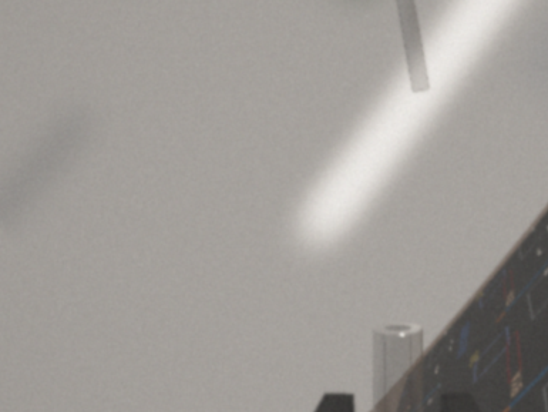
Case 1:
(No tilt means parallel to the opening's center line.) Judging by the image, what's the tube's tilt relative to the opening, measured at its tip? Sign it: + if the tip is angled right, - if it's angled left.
9°

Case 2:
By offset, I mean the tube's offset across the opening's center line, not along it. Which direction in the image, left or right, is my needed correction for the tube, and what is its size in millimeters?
Left, 7 mm

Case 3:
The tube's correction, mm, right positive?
-7 mm

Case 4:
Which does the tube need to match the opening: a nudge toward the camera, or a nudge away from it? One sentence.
It needs a nudge toward the camera.

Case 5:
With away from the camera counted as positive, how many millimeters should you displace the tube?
-8 mm
